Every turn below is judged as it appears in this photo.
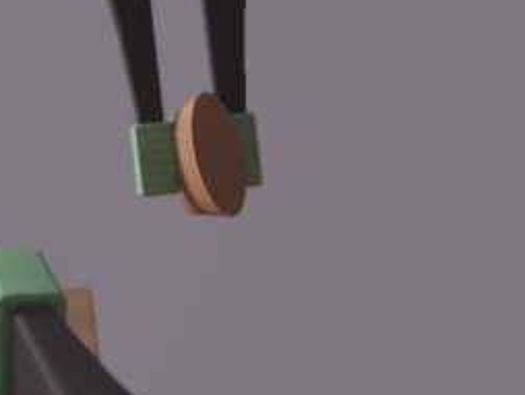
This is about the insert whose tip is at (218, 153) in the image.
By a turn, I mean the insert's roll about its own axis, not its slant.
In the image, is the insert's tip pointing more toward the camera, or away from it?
toward

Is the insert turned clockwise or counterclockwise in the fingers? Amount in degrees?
counterclockwise, 6°
